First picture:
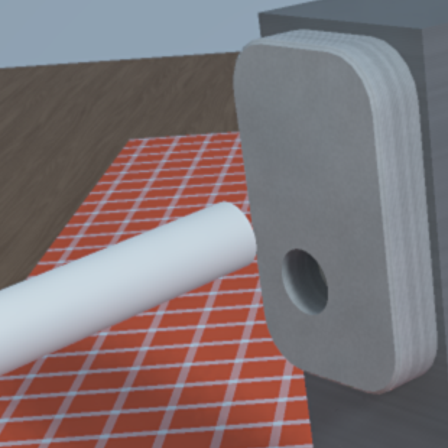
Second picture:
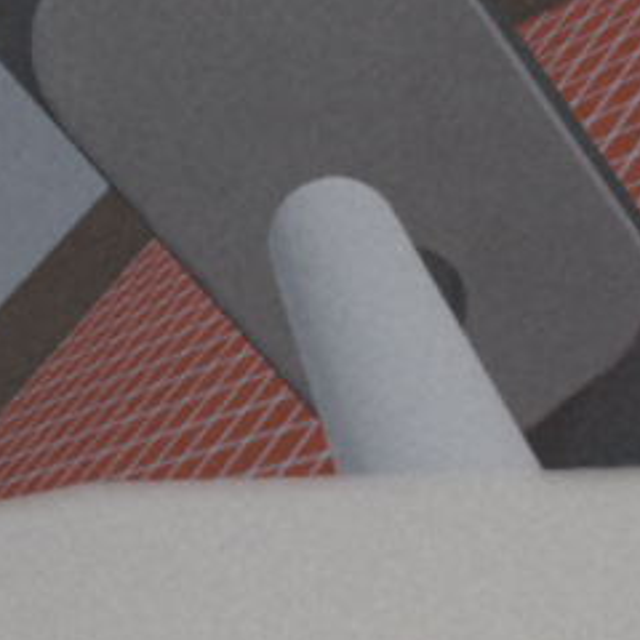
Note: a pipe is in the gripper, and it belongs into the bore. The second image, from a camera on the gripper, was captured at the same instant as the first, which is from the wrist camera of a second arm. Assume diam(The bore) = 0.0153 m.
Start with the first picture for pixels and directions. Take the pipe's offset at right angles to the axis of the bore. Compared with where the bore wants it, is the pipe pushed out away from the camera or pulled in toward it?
Pulled in
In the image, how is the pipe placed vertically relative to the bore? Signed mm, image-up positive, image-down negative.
+15 mm
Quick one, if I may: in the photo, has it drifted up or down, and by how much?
Up, 15 mm
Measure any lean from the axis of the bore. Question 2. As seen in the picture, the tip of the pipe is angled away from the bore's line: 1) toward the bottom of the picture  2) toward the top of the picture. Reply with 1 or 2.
2
